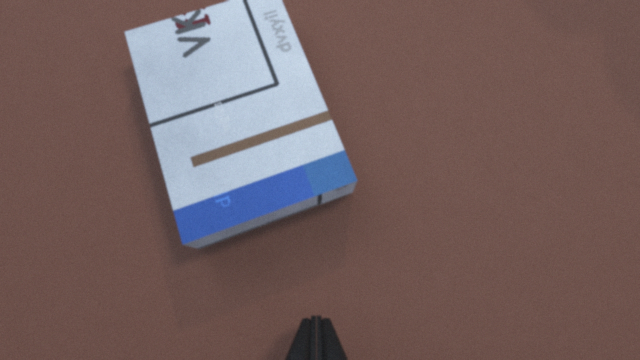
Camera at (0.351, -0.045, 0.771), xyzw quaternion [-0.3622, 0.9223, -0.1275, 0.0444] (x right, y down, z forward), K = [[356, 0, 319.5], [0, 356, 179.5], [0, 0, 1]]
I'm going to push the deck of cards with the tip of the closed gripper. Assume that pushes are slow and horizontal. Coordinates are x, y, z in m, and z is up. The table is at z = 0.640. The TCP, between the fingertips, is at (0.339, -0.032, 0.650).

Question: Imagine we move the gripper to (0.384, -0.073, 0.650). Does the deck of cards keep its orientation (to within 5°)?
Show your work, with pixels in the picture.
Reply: The push goes from (316, 334) to (303, 154).
In the picture, it goes mostly up.
The center of mass is at (239, 112).
The push's line passes right of the center of mass.
Pushing up, right of the center of mass, turns it counterclockwise.
Answer: No.
